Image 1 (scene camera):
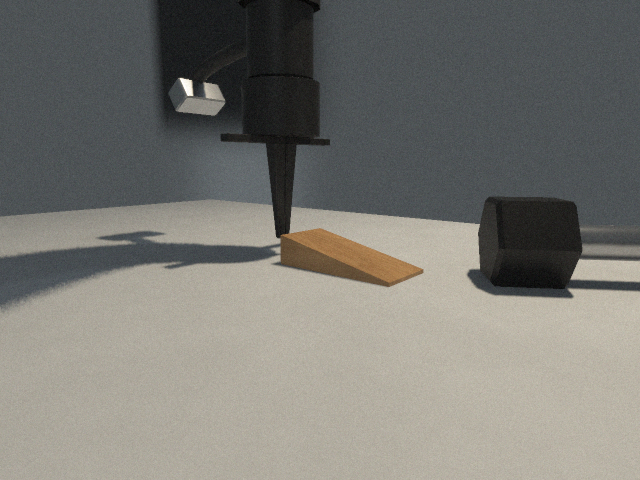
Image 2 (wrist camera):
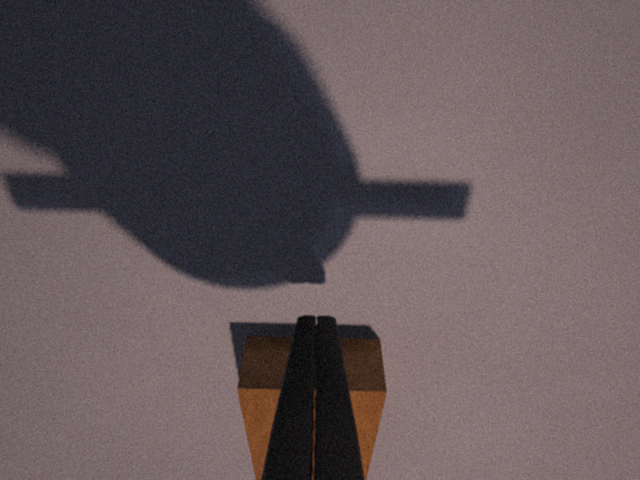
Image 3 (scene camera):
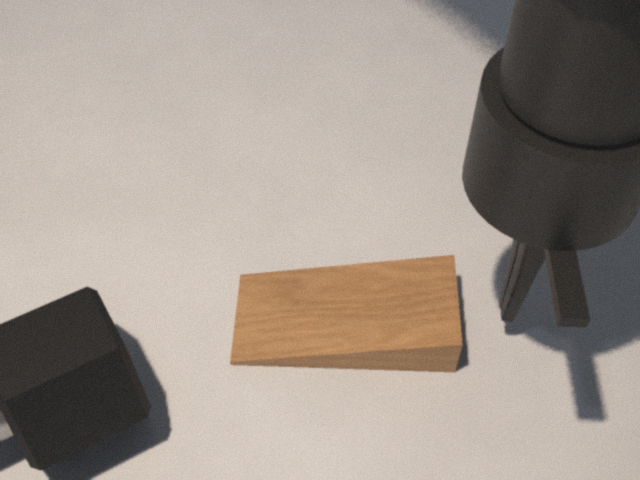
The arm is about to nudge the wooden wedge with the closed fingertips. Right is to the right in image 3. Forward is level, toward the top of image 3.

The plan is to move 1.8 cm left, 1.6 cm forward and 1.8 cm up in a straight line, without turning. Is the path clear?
Yes
